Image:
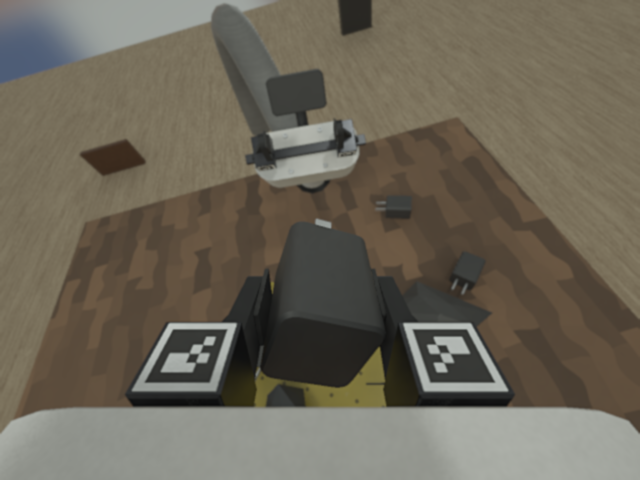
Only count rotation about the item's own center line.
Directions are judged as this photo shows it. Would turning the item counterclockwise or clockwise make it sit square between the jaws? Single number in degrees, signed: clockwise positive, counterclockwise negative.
-18
